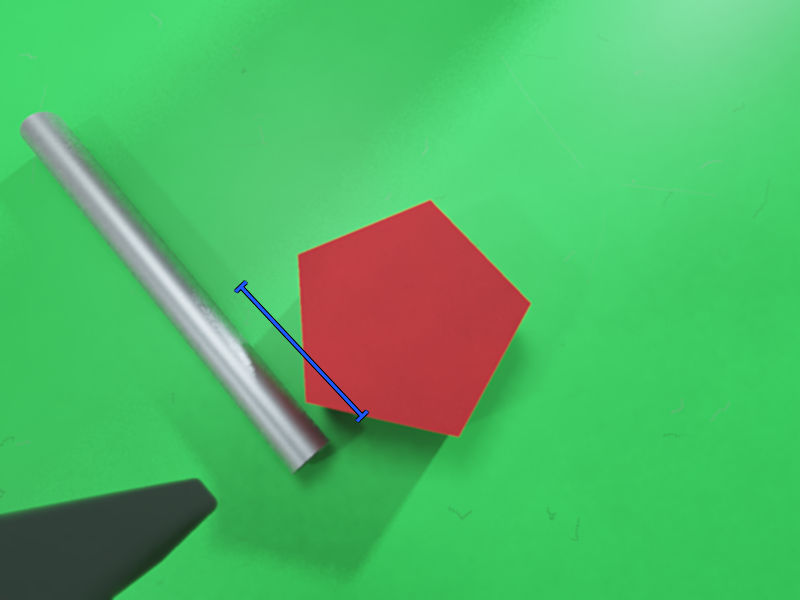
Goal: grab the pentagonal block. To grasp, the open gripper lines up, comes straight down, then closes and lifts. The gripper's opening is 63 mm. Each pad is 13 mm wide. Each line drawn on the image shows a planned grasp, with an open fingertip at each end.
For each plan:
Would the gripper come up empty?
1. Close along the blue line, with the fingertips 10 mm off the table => Yes
